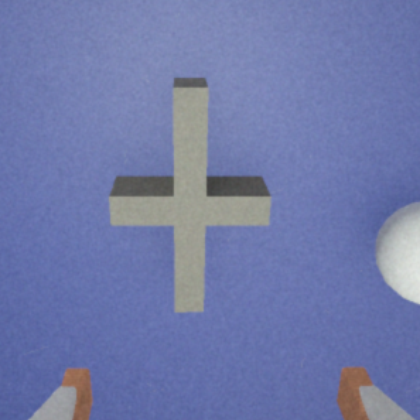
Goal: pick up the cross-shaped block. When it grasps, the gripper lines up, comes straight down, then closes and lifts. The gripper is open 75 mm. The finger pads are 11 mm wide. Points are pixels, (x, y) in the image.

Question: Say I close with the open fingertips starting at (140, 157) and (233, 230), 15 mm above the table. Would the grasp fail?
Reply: No.
